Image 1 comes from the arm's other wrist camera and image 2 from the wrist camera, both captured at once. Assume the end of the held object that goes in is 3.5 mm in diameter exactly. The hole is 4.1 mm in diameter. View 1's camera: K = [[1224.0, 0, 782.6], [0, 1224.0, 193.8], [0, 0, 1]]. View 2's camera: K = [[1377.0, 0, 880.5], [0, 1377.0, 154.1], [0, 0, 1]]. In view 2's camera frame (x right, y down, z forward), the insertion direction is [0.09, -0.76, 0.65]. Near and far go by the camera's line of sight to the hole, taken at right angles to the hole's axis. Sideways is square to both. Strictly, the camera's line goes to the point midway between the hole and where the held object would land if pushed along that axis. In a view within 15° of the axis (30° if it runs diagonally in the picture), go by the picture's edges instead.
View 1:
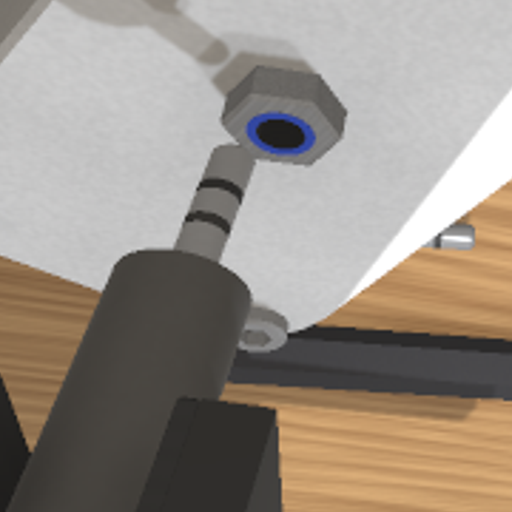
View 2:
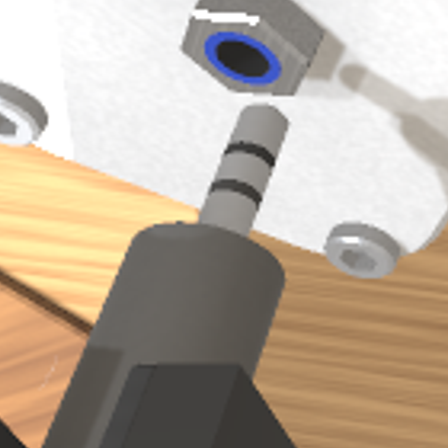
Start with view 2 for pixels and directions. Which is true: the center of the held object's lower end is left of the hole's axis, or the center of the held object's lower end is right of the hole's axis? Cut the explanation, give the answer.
Right
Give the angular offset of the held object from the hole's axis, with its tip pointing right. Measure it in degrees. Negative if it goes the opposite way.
-4
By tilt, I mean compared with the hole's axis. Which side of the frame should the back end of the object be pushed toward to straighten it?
Left
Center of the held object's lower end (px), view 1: [235, 153]
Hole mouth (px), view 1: [281, 134]
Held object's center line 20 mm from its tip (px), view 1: [157, 354]
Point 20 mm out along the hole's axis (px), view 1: [237, 326]
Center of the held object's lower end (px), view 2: [266, 114]
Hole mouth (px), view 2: [242, 58]
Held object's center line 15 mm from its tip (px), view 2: [203, 277]
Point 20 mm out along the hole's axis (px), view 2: [127, 270]
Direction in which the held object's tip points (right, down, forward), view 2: [0.00, -0.77, 0.64]
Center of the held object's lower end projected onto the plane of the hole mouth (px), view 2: [286, 75]
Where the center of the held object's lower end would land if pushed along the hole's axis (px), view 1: [244, 118]
